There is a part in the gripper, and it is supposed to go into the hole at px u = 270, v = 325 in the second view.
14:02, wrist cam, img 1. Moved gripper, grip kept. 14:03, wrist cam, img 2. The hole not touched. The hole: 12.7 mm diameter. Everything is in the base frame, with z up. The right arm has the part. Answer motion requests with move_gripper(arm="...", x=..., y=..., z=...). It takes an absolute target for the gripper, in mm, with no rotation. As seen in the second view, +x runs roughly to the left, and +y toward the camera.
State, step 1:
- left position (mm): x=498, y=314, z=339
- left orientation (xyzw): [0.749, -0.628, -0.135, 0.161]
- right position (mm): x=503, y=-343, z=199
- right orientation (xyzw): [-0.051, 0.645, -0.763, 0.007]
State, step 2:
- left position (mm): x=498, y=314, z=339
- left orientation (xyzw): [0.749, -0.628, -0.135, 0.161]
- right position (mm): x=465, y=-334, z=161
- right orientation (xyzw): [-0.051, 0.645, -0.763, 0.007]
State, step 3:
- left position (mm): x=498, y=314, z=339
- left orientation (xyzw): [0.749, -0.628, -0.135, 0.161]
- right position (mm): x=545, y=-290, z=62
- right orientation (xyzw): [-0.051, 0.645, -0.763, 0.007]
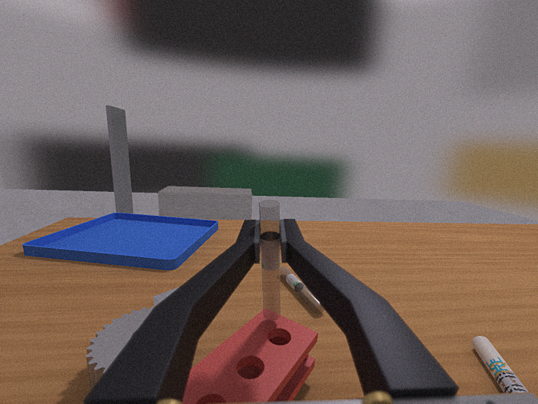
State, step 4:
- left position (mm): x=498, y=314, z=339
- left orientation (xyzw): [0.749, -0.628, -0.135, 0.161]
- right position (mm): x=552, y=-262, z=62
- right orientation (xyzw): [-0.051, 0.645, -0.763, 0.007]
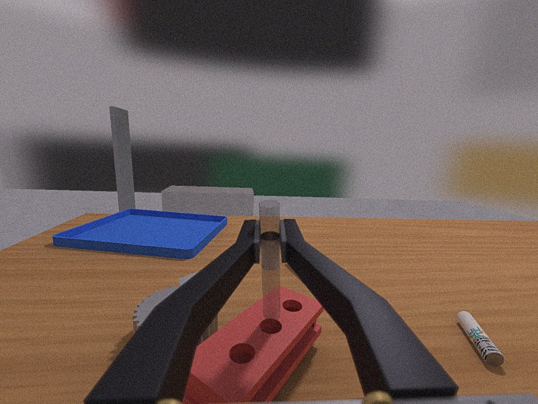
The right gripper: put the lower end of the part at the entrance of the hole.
move_gripper(arm="right", x=552, y=-258, z=58)
